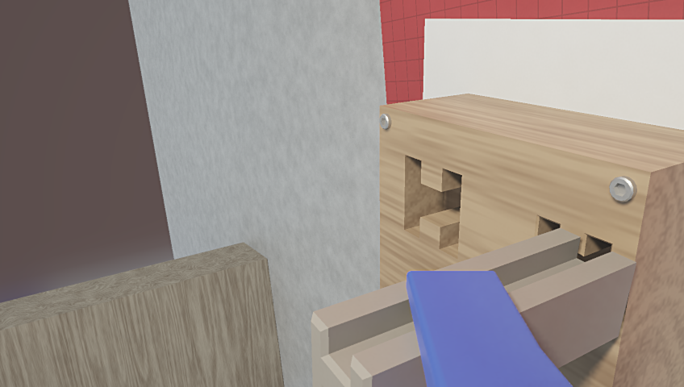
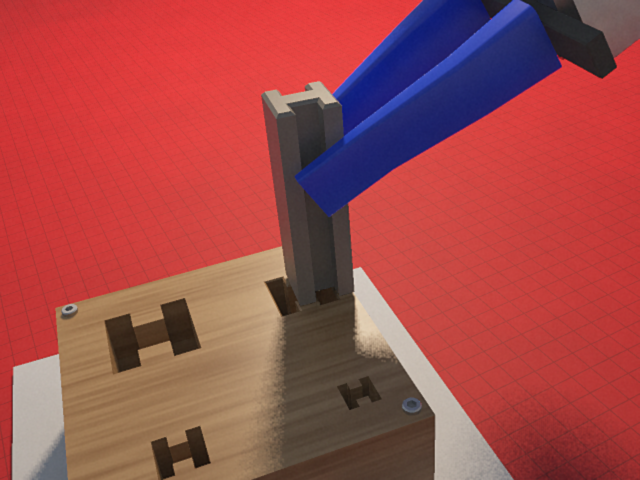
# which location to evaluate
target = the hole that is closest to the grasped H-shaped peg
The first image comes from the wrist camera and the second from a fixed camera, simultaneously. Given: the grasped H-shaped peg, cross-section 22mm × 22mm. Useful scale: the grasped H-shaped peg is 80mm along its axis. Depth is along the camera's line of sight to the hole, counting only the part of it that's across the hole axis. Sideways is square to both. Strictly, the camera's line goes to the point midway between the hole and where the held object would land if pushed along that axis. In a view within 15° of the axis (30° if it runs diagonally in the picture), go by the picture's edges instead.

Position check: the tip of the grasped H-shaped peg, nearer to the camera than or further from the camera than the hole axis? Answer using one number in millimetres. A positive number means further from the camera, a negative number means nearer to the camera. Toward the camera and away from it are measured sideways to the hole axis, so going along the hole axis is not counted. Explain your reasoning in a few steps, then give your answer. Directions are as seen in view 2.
View 2: tip at (319, 284), hole at (301, 290)
View 1: tip at (591, 279), hole at (566, 267)
Let g be the gap along the axis, d the offset away from view 2's camera, and s the offset to the right in view 2
s ≈ 7.5 mm
In view 2 it looks 1.2 mm out along the axis: 0.79 g + 0.62 d - 0.01 s = 1.2
In view 1 it looks -4.2 mm out along the axis: 0.67 g - 0.62 d - 0.41 s = -4.2
Solving: g = 0.1 mm, d = 1.9 mm
Answer: 1.9
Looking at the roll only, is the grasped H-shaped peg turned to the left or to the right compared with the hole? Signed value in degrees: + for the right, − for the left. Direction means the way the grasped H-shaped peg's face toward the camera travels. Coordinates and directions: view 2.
-3
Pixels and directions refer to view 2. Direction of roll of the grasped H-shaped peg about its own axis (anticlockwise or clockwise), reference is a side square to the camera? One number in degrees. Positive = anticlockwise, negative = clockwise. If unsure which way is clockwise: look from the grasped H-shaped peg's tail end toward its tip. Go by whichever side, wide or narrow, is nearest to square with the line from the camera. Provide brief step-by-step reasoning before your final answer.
Across its tip, its midline runs from (295, 290) to (343, 278)
Square to the camera, that would run from (295, 287) to (344, 282)
So it's rolled about 13° anticlockwise
Answer: 13
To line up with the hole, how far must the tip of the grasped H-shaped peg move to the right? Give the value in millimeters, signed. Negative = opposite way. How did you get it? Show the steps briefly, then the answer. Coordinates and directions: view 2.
Tip at (319, 284), hole at (301, 290)
Gap along the axis ≈ 0.1 mm
Pushed straight in, it lands at (319, 285)
Its miss has a component of 19.0 px to the right
Scale that way ≈ 2.53 px/mm
Offset = 19.0 / 2.53 = 7.5 mm
Answer: -7.5
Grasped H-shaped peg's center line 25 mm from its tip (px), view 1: (526, 306)
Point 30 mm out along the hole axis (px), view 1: (489, 298)
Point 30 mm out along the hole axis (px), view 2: (293, 226)
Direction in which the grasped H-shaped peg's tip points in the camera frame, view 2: [0.08, 0.82, 0.56]
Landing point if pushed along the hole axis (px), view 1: (591, 279)
